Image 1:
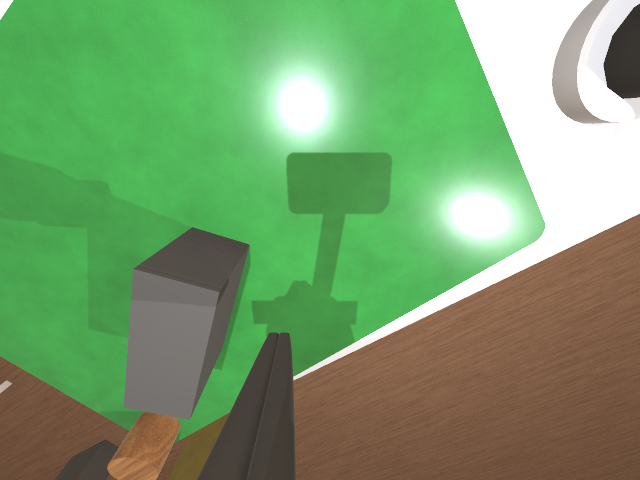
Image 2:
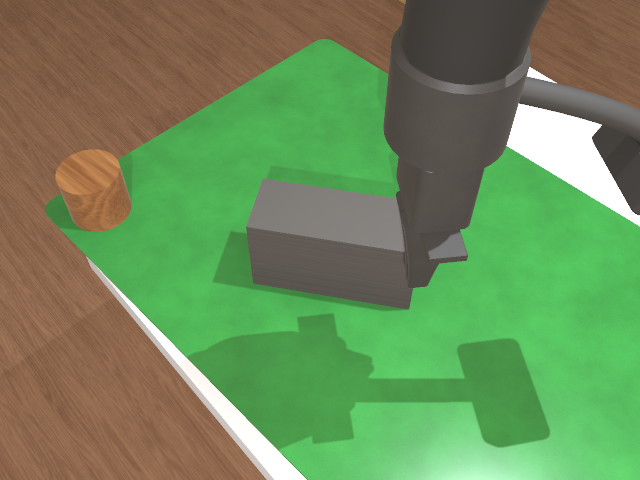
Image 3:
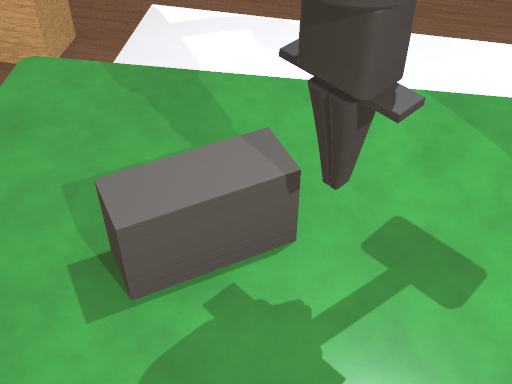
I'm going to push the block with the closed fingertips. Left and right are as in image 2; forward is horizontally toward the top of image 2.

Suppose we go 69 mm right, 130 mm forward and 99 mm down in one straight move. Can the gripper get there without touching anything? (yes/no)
yes
